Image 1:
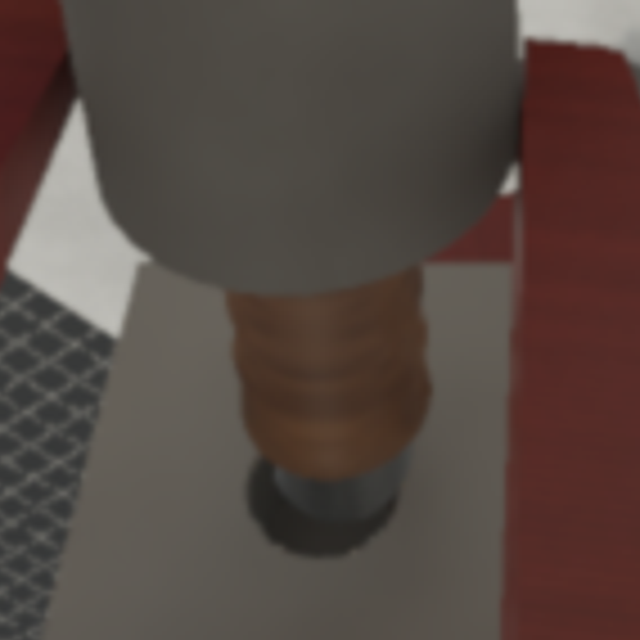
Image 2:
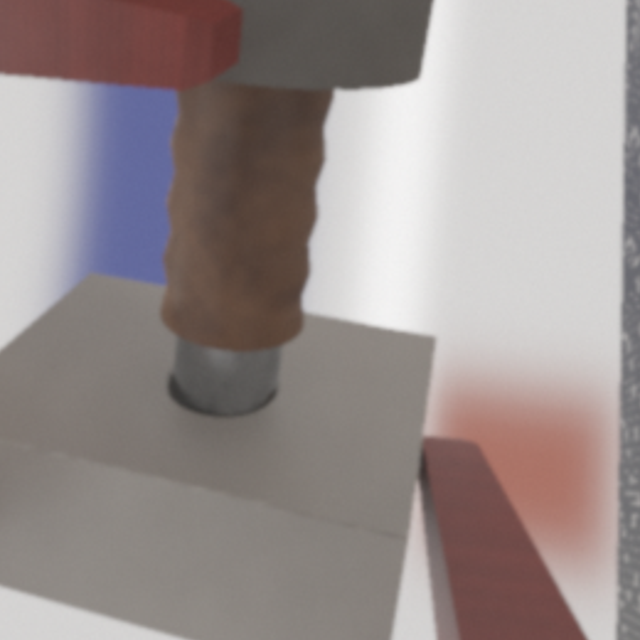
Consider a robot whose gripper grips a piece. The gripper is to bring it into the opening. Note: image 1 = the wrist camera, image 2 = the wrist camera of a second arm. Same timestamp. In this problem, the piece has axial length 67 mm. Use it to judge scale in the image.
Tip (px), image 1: (344, 470)
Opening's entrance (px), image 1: (324, 482)
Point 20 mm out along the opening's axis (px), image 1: (305, 276)
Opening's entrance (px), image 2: (222, 382)
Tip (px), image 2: (225, 389)
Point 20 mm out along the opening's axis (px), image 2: (232, 179)
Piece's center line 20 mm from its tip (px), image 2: (245, 181)
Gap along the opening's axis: 0.3 mm
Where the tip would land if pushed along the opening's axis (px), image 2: (224, 391)
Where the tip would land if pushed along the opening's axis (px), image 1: (344, 473)

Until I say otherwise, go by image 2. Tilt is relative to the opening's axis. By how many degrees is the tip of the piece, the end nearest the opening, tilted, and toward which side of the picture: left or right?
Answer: 2° to the left

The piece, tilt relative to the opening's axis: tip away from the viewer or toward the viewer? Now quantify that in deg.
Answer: 1° toward

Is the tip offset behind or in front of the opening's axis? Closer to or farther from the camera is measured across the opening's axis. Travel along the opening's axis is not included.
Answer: In front

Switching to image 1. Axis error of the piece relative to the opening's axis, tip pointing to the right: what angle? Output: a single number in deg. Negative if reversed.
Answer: +1

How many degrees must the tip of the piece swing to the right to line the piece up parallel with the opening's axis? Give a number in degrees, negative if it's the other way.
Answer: -1

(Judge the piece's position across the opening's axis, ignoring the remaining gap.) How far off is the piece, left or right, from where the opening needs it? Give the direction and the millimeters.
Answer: 1.4 mm right

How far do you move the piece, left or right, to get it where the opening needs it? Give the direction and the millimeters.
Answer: 1.4 mm left
